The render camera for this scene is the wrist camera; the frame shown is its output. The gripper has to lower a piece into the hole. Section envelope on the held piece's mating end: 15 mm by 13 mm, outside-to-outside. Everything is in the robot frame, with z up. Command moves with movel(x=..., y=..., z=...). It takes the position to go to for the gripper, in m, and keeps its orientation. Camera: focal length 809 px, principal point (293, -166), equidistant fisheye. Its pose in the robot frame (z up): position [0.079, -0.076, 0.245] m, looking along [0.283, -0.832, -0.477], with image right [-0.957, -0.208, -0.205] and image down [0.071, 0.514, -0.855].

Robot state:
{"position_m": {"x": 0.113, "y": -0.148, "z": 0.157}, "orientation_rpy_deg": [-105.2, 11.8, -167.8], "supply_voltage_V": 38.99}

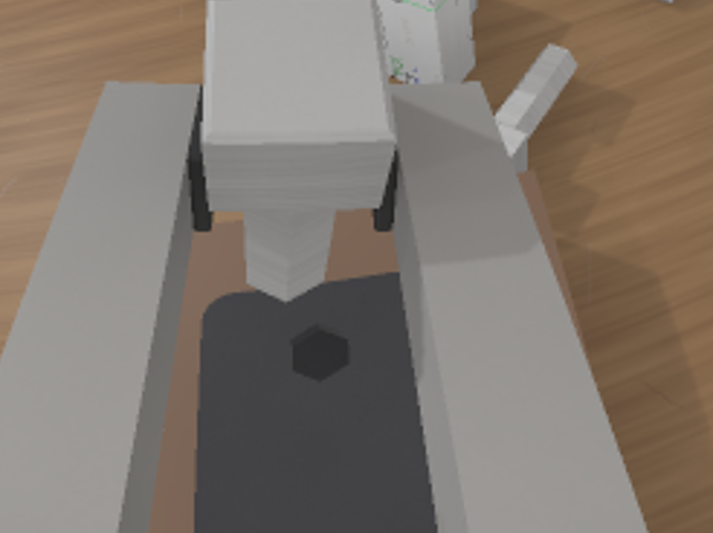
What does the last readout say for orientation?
[-105.2, 11.8, -167.8]
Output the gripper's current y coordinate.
-0.148
